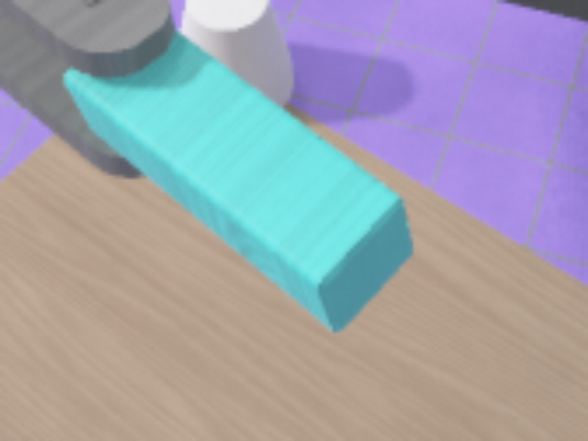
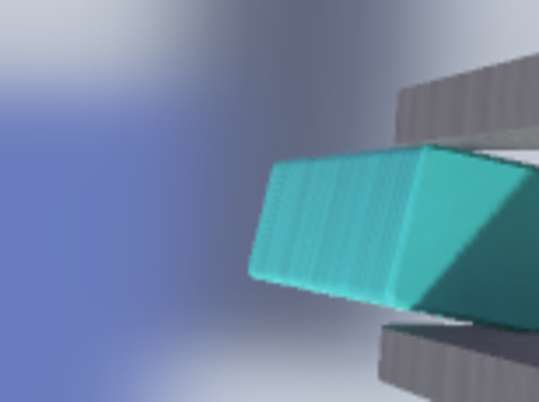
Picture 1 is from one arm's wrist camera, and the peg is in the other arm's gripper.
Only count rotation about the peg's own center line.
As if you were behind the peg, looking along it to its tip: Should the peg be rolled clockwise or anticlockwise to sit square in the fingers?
anticlockwise
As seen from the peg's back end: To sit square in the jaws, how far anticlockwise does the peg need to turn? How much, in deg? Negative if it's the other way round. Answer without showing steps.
10
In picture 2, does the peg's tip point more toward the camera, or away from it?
away
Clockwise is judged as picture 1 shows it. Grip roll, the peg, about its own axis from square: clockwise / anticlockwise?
anticlockwise
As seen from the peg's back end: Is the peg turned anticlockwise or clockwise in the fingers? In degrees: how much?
10° clockwise
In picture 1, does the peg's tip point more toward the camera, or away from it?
toward
